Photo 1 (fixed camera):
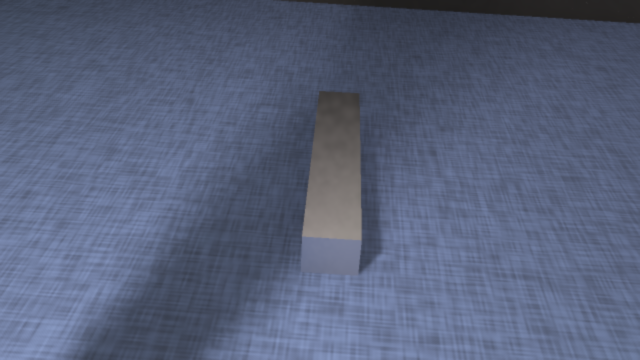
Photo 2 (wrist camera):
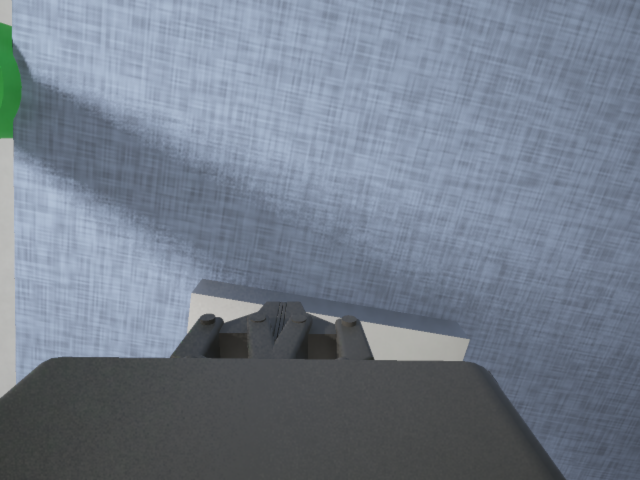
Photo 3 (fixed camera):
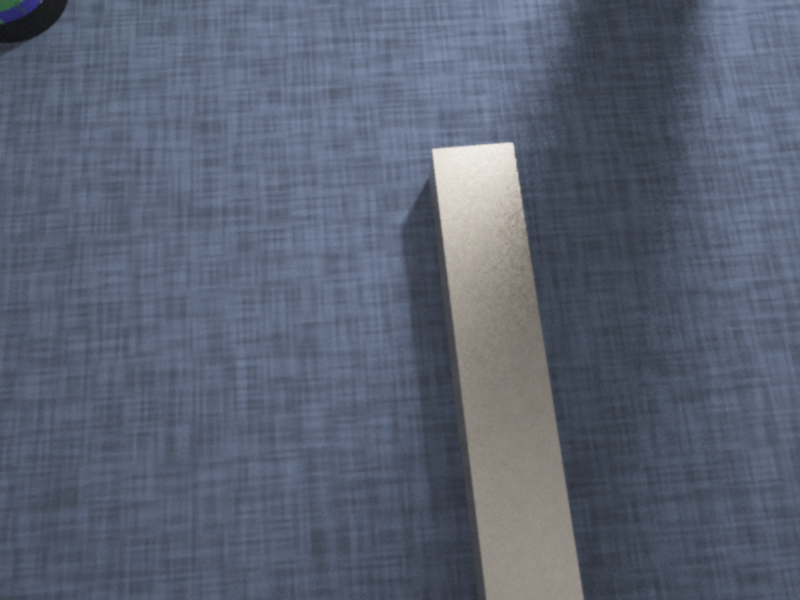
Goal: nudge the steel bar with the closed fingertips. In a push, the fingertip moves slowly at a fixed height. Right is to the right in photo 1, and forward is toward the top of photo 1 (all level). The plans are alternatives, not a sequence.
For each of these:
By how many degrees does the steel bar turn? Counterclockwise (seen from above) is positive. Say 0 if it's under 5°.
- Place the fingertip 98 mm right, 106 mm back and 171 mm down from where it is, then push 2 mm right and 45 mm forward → 0
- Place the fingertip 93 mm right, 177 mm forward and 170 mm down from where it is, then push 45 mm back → 0
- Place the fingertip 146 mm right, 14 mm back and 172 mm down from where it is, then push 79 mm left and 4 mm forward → -27
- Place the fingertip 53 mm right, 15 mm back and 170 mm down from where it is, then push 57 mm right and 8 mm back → 23
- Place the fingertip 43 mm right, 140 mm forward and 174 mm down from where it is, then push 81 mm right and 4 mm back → -23
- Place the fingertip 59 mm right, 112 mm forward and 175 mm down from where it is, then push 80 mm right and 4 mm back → -33
